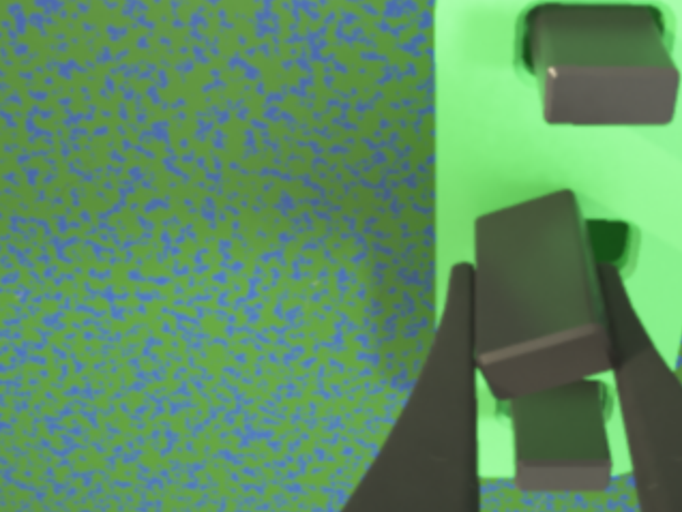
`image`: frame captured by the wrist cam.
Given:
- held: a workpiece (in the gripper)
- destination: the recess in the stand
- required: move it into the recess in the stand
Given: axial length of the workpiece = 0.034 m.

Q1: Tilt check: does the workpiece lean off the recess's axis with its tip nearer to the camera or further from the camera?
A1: Further
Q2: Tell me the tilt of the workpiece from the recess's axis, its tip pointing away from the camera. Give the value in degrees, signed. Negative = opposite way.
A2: 3
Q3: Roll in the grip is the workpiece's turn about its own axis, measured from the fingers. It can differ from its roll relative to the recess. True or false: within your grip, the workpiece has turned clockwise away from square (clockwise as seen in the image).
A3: False
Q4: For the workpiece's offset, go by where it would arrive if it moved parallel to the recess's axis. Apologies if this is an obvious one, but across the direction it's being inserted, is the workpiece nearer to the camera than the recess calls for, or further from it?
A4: nearer
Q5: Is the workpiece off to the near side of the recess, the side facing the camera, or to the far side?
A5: near
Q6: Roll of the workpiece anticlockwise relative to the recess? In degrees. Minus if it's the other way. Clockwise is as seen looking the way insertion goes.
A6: 22
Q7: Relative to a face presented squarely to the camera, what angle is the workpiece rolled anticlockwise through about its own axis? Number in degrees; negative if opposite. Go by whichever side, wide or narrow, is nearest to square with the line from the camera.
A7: 13
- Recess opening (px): (571, 251)
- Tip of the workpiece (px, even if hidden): (529, 220)
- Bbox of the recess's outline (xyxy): [509, 223, 636, 279]
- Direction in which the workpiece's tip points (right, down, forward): [-0.01, -0.47, 0.88]
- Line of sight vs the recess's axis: 41 degrees
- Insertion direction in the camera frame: [-0.02, -0.52, 0.86]
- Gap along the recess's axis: 0.4 mm
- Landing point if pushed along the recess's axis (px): (529, 218)
